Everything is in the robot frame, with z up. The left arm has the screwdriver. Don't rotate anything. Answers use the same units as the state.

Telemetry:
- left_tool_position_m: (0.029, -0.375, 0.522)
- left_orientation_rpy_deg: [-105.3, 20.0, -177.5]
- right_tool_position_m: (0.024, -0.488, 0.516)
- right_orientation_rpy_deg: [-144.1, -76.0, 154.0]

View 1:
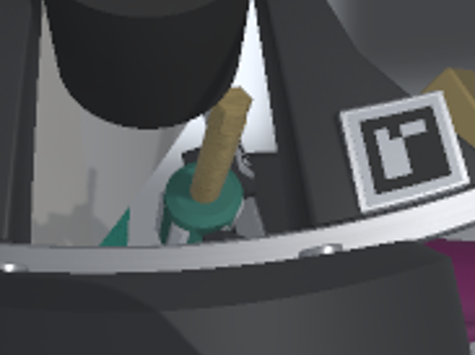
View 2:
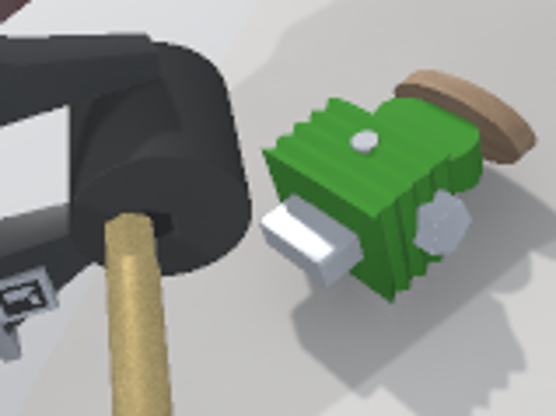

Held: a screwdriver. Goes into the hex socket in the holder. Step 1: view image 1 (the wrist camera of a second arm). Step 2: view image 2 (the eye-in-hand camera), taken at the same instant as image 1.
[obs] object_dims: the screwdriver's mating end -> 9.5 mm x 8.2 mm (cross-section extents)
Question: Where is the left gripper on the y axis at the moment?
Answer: -0.375 m

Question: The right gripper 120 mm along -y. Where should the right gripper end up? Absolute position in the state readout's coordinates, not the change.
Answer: (0.024, -0.608, 0.516)
